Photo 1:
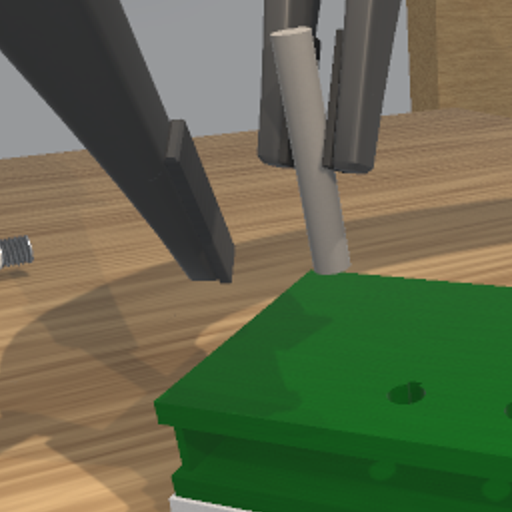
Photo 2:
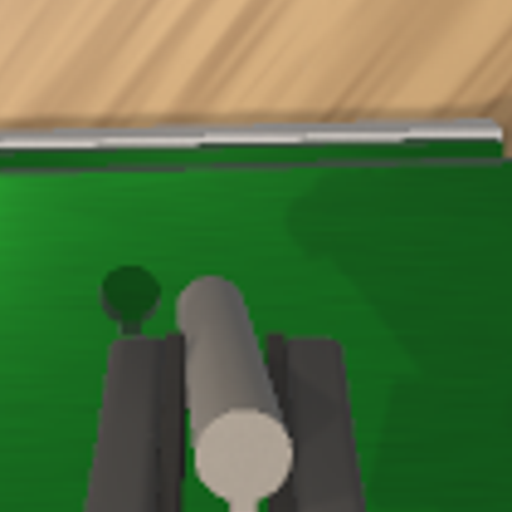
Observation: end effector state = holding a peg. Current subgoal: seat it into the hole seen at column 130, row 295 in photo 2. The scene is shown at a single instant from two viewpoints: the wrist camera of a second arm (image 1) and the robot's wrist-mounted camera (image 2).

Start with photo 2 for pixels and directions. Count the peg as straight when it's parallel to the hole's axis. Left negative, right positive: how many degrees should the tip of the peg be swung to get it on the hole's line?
2°

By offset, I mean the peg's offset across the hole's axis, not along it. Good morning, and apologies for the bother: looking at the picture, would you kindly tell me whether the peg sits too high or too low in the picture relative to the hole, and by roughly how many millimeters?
Too high, by 8 mm

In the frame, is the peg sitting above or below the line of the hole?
Above
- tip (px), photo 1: [332, 267]
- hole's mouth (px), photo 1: [406, 394]
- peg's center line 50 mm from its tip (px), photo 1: [298, 72]
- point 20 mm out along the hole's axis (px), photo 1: [400, 330]
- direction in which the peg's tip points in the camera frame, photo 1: [0.11, 0.90, 0.42]
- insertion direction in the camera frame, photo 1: [0.07, 0.90, 0.42]
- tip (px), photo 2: [210, 309]
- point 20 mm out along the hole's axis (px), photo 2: [124, 326]
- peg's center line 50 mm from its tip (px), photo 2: [236, 424]
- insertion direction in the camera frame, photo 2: [0.03, -0.25, 0.97]
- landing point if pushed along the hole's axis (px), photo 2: [207, 247]
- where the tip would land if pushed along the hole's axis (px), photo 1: [350, 403]

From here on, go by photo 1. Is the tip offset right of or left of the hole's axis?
left
